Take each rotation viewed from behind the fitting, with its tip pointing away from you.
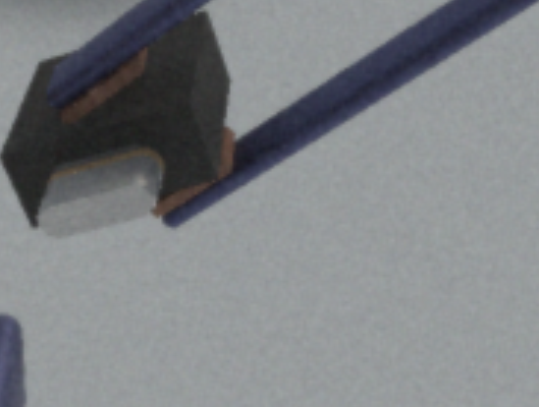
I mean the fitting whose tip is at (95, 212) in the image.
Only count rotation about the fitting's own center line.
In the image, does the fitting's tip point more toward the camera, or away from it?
toward

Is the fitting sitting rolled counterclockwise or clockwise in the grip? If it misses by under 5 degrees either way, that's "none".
counterclockwise
